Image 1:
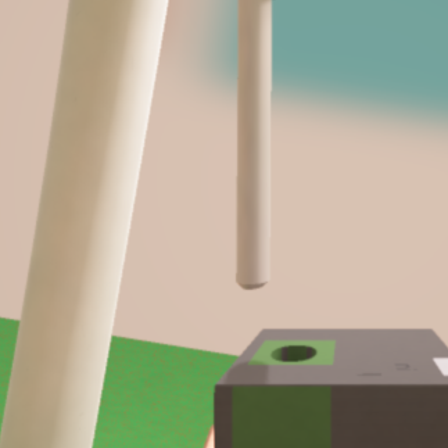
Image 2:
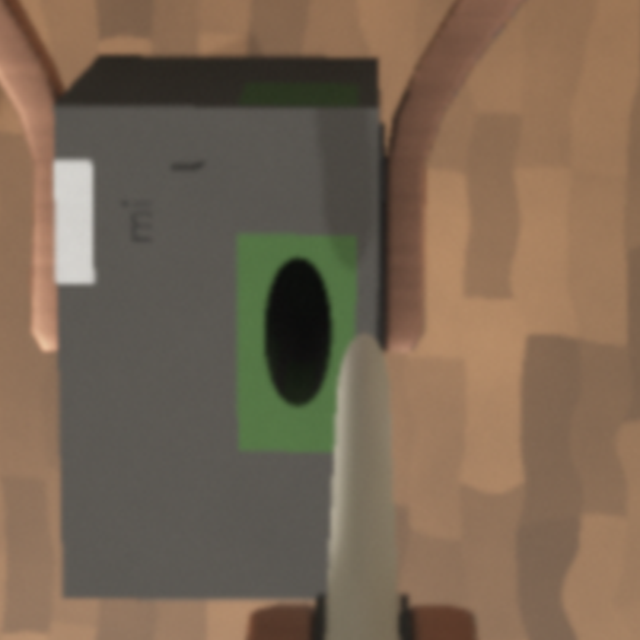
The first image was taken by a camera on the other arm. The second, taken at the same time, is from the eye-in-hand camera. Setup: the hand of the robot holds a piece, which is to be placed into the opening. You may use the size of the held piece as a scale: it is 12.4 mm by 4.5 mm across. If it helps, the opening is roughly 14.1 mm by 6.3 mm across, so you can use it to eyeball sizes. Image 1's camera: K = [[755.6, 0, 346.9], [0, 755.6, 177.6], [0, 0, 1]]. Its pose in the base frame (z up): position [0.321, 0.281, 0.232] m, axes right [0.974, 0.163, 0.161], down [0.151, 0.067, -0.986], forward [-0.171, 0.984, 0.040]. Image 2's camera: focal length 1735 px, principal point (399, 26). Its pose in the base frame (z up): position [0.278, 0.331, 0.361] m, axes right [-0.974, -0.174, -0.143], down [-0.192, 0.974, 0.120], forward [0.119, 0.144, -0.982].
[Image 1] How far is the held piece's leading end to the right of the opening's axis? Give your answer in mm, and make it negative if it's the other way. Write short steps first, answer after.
Leading end at (253, 286), opening at (294, 353)
Gap along the axis ≈ 8.8 mm
Pushed straight in, it lands at (252, 349)
Its miss has a component of 41.4 px left
Scale that way ≈ 7.27 px/mm
Offset = 41.4 / 7.27 = 5.7 mm
Final answer: -5.7
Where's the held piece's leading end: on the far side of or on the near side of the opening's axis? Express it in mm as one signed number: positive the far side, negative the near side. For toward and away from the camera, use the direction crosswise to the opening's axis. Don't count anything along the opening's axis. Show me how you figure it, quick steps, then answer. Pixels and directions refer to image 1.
Image 1: leading end at (253, 286), opening at (294, 353)
Image 2: leading end at (363, 399), opening at (298, 332)
Let g be the gap along the axis, d the offset away from image 1's camera, and s the offset to the right in image 1
s ≈ -5.7 mm
In image 1 it looks 9.2 mm out along the axis: 0.99 g + 0.16 d = 9.2
In image 2 it looks 5.0 mm out along the axis: 0.32 g + 0.93 d + 0.2 s = 5.0
Solving: g = 8.7 mm, d = 3.6 mm
Final answer: 3.6
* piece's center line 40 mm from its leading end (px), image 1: (254, 6)
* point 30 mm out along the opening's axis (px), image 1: (295, 134)
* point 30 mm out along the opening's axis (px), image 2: (281, 464)
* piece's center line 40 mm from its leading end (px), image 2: (362, 620)
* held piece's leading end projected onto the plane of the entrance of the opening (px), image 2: (364, 364)
